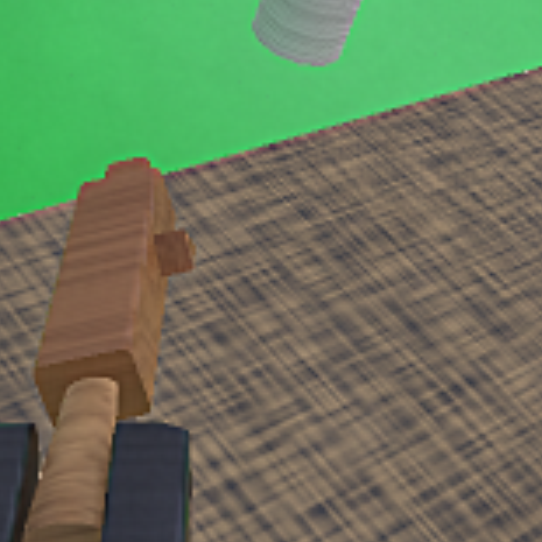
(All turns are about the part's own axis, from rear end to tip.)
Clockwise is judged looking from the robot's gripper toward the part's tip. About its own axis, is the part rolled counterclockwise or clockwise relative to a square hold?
Counterclockwise

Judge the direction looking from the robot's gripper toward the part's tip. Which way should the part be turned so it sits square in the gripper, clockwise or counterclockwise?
Clockwise

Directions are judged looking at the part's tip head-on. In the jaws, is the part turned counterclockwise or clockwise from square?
Clockwise
